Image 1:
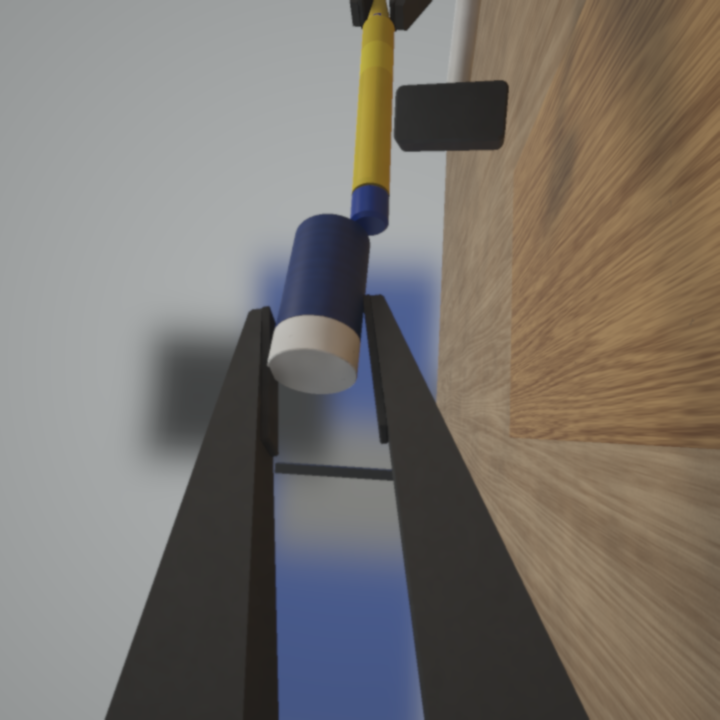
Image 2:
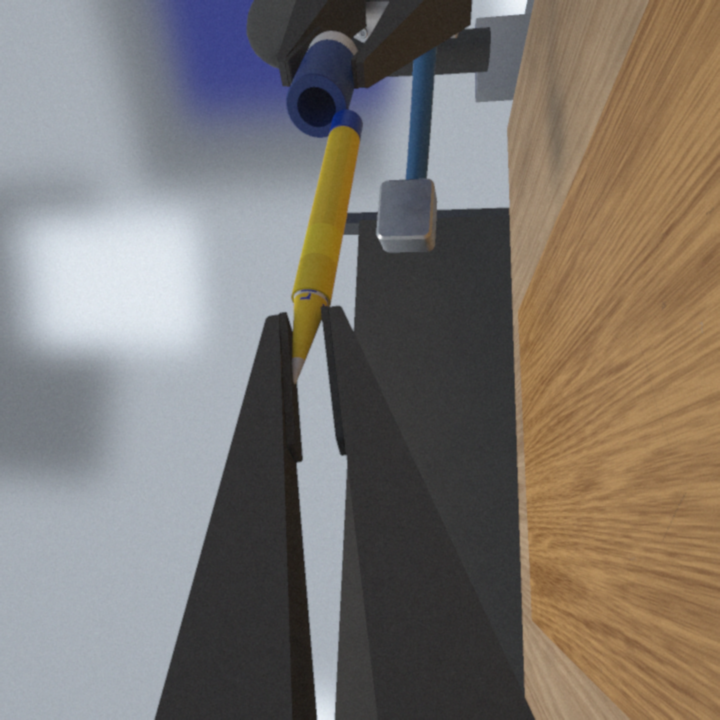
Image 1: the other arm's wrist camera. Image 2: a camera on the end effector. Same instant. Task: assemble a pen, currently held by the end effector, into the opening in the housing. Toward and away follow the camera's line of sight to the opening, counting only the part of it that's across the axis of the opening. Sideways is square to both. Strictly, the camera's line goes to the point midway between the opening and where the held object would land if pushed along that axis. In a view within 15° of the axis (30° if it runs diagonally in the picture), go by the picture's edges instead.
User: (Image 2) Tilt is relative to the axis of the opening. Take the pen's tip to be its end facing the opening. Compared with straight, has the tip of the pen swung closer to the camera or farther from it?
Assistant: closer
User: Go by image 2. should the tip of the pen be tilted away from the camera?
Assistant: yes
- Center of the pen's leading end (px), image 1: (369, 226)
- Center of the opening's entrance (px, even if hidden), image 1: (332, 241)
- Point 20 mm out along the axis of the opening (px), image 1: (340, 191)
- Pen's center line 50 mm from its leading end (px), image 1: (375, 87)
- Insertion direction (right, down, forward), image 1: [-0.08, 0.85, -0.52]
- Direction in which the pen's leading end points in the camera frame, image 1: [-0.05, 0.92, -0.38]
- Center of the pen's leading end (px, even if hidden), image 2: (348, 122)
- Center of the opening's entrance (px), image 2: (316, 107)
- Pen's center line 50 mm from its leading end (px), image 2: (325, 231)
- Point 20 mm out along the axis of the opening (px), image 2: (305, 136)
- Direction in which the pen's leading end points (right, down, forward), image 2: [0.11, -0.85, 0.52]
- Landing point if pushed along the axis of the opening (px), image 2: (348, 121)
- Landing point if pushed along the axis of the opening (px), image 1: (368, 228)
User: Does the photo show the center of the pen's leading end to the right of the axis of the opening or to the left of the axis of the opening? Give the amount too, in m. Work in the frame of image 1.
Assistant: Right, 0.0089 m
